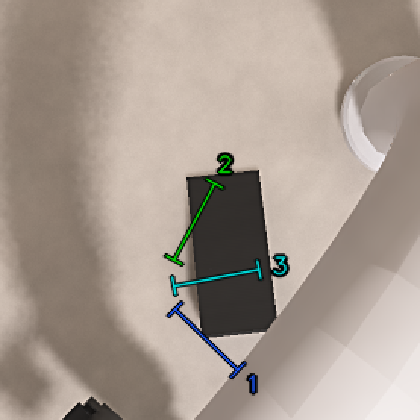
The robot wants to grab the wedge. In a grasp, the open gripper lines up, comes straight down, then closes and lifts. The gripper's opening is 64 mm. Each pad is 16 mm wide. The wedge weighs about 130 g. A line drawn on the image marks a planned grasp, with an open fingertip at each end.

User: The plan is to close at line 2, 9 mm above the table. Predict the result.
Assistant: It slips out of the fingers as they lift.
